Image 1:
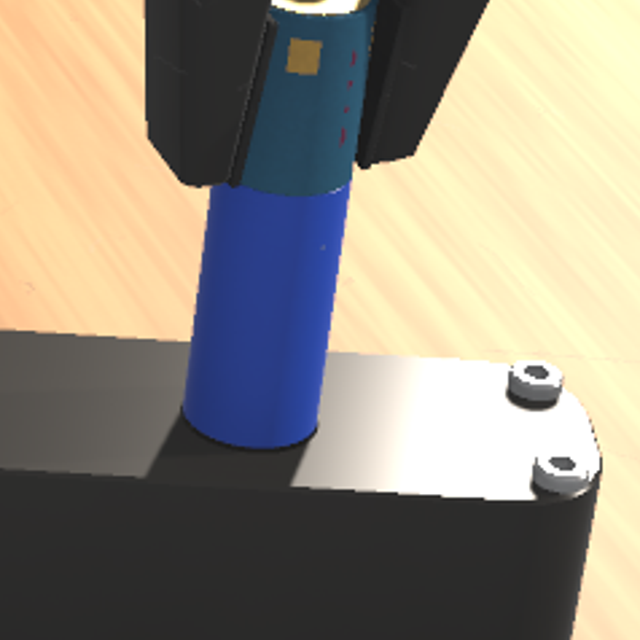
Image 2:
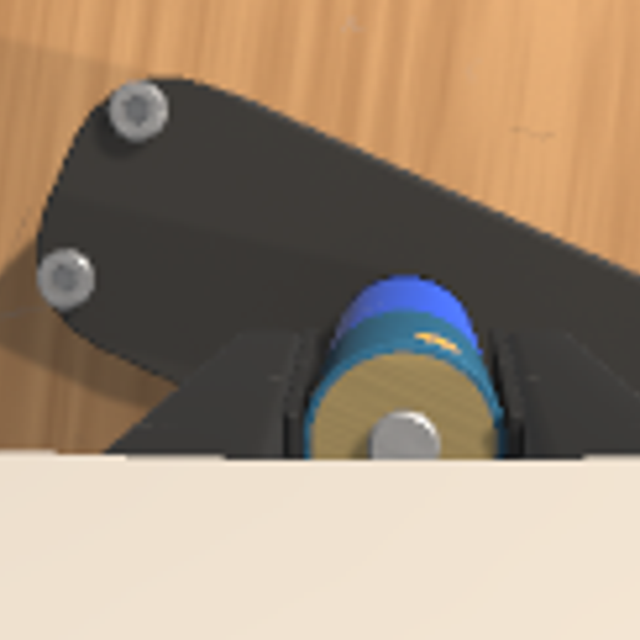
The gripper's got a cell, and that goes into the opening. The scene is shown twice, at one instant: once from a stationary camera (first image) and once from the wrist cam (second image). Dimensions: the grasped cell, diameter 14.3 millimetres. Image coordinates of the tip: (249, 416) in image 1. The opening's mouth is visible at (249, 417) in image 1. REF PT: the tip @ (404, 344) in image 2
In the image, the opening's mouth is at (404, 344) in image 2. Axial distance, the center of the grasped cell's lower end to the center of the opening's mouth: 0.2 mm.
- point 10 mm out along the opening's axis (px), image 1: (260, 335)
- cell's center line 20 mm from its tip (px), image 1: (272, 249)
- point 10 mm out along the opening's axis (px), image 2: (404, 358)
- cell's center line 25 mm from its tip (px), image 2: (404, 384)
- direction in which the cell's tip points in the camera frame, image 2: [0.00, 0.03, 1.00]
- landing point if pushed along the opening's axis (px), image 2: (404, 344)
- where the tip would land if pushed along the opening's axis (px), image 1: (249, 417)
